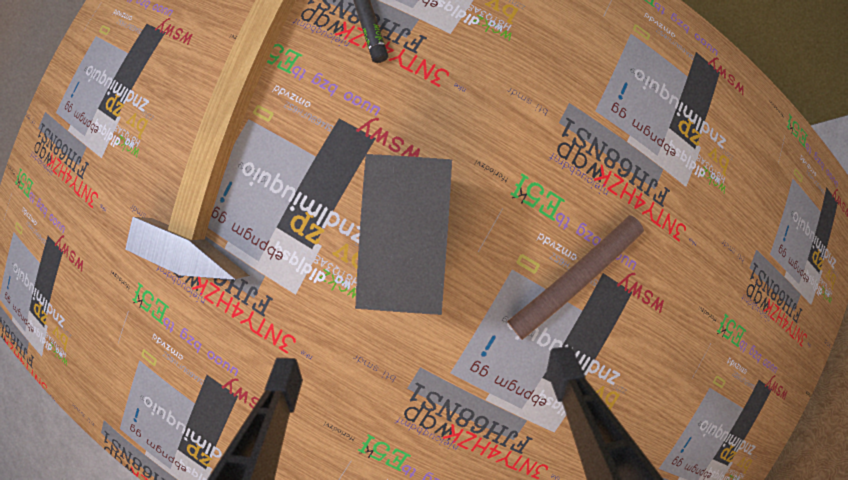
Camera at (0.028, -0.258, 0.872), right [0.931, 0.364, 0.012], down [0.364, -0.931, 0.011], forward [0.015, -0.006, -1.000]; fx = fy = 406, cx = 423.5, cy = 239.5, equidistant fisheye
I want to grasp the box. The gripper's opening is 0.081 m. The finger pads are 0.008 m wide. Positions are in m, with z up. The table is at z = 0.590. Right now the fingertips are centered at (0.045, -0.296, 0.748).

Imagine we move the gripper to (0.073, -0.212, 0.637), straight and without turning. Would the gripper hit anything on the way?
Yes

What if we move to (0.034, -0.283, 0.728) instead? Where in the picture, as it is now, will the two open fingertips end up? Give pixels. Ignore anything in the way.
(299, 309) and (519, 301)

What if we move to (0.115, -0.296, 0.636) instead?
(463, 350) and (588, 340)
